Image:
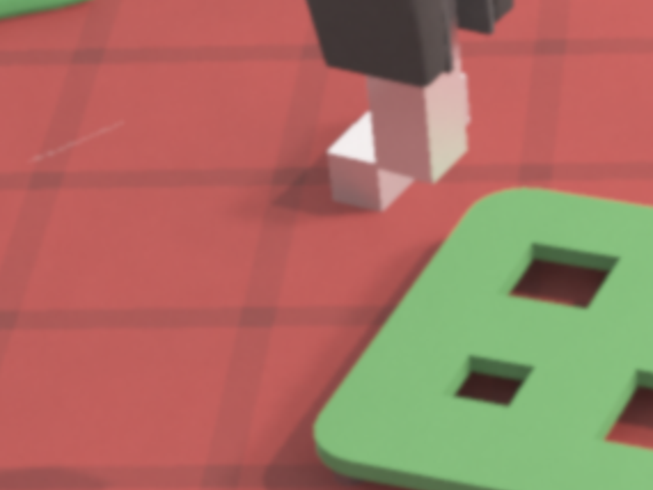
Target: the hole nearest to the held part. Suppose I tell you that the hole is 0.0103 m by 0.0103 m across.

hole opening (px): (488,380)
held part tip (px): (421,158)
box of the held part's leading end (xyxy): [375, 134, 466, 184]
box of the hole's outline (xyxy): [441, 354, 535, 407]
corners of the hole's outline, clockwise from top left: (469,354), (535,366), (508,407), (441,394)
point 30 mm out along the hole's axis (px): (474,202)
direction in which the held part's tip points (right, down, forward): [0.05, 0.77, 0.63]
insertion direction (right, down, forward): [0.06, 0.80, 0.60]
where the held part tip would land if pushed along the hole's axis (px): (443,398)
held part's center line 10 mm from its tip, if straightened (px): (415,94)

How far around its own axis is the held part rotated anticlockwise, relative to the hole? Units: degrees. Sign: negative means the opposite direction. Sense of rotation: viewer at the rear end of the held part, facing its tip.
-8

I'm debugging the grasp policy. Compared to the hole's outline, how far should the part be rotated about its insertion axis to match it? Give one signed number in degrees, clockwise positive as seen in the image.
-8°

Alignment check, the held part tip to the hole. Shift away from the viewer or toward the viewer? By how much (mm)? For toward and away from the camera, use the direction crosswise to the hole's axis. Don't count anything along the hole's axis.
away, 3.4 mm

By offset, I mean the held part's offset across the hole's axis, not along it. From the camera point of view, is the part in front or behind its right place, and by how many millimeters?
In front, 3.4 mm
